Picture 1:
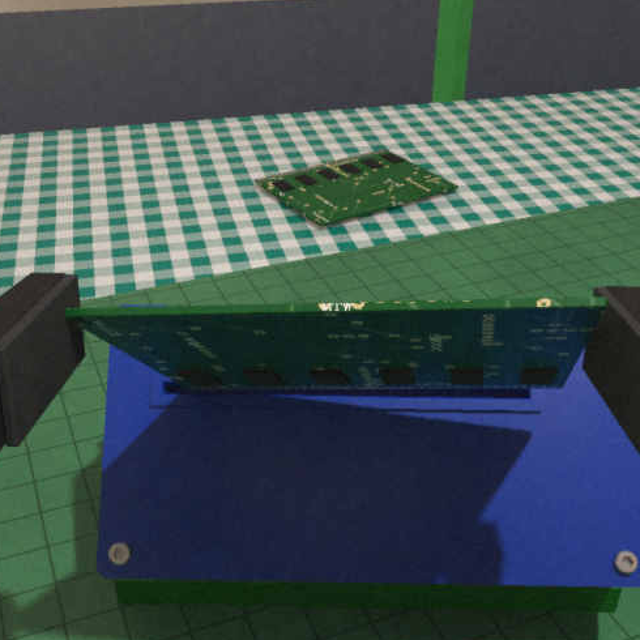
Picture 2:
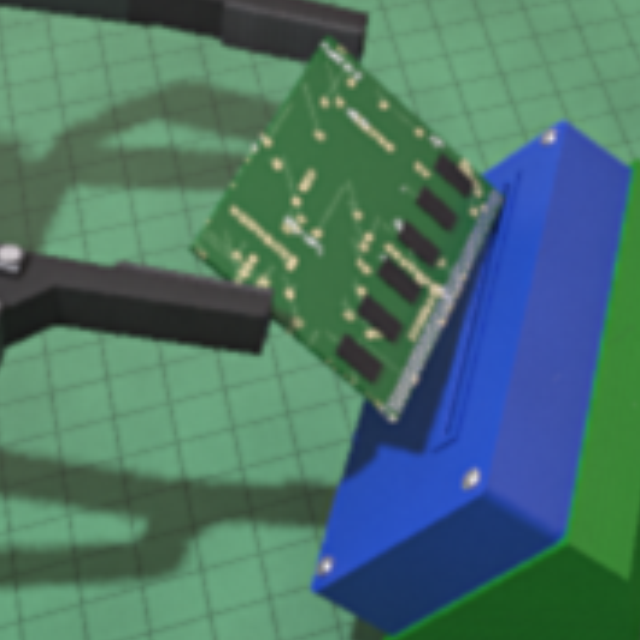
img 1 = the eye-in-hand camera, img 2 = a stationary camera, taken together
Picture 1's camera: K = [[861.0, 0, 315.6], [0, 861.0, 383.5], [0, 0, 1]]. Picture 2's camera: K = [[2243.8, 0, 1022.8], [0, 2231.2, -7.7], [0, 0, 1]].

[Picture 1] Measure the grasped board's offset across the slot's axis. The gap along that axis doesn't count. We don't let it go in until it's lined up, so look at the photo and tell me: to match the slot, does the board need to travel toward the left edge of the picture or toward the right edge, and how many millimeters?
Toward the left edge, 4.9 mm
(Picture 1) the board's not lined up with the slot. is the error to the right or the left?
to the right
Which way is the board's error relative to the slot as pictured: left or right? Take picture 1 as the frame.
Right
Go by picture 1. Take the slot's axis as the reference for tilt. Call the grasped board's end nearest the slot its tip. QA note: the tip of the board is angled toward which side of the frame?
Right
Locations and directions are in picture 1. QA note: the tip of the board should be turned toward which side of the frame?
Left
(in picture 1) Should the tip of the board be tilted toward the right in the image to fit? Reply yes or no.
no
